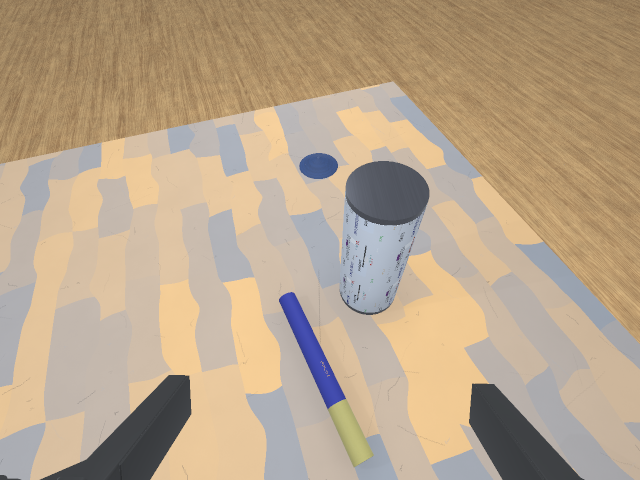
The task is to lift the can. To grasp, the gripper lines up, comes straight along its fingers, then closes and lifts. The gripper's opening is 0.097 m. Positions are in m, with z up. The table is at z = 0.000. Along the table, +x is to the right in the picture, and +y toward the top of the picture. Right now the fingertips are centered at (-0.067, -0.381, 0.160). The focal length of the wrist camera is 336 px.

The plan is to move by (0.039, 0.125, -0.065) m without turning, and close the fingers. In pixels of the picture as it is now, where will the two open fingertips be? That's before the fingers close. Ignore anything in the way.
(313, 229) and (448, 231)

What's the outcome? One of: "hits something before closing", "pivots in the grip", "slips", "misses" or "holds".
holds

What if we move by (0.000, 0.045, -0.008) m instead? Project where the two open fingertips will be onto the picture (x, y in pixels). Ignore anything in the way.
(219, 291) and (436, 295)

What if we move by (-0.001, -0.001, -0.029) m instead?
(209, 414) and (443, 421)

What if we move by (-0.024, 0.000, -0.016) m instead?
(141, 404) and (391, 411)

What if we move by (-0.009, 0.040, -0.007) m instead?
(196, 300) and (419, 305)

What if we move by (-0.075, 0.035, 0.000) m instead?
(31, 305) and (262, 310)

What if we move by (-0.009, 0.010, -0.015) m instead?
(187, 377) and (429, 384)

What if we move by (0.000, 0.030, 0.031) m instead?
(180, 274) and (478, 280)

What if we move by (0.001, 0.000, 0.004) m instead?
(190, 392) and (477, 400)
